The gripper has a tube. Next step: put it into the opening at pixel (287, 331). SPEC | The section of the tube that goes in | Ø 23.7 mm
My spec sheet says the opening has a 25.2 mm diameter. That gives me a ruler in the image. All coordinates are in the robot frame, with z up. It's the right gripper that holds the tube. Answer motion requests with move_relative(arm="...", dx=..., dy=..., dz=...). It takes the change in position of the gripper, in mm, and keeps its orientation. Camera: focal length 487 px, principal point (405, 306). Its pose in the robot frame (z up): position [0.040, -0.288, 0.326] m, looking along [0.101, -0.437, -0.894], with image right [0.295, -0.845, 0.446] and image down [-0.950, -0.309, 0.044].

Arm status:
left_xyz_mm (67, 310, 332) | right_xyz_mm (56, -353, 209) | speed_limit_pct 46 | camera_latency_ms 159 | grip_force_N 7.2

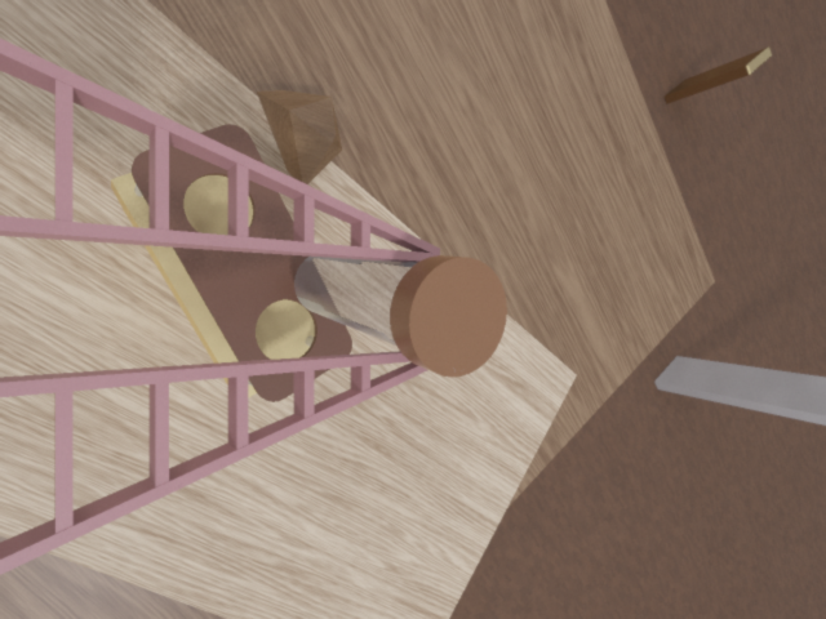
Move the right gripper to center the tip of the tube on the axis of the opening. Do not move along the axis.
move_relative(arm="right", dx=-21, dy=4, dz=2)

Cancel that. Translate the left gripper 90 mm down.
move_relative(arm="left", dx=0, dy=0, dz=-90)

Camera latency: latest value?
159 ms
